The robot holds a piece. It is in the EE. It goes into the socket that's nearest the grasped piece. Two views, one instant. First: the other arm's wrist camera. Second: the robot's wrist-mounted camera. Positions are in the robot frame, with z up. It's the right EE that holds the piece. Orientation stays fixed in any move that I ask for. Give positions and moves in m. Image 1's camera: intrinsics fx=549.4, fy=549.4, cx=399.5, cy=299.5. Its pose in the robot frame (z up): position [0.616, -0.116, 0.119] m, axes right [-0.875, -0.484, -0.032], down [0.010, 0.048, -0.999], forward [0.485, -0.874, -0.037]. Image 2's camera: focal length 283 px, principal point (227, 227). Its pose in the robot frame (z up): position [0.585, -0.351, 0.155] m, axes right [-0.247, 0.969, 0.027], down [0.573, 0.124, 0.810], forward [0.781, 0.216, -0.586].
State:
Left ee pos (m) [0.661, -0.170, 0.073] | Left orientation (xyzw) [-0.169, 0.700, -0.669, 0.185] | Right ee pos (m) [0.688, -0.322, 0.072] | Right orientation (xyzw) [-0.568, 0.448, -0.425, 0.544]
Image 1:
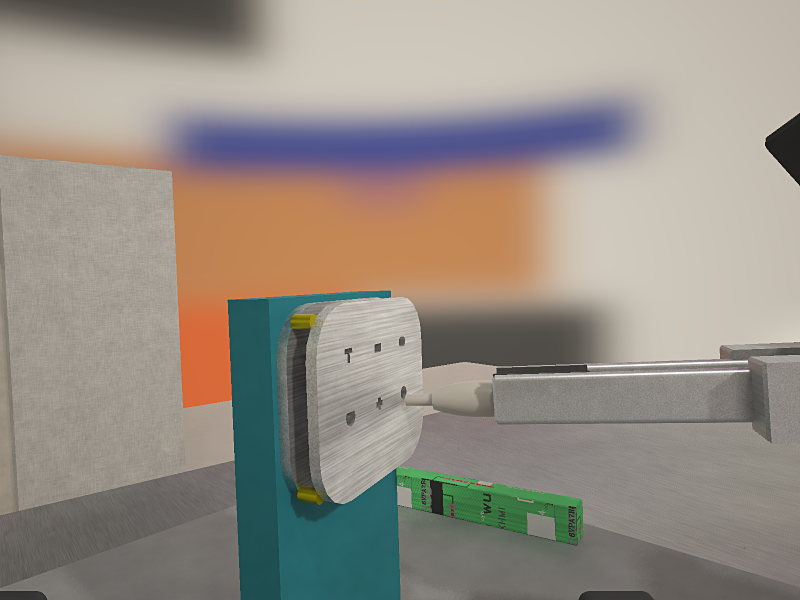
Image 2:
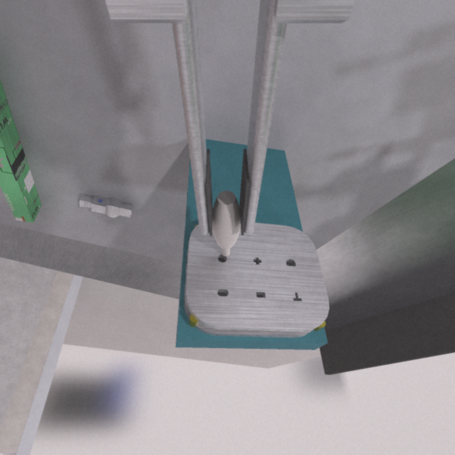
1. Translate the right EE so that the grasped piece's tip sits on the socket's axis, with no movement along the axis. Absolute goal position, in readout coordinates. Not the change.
[0.688, -0.324, 0.075]

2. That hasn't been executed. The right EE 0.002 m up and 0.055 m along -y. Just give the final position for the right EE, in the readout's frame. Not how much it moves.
[0.688, -0.377, 0.074]
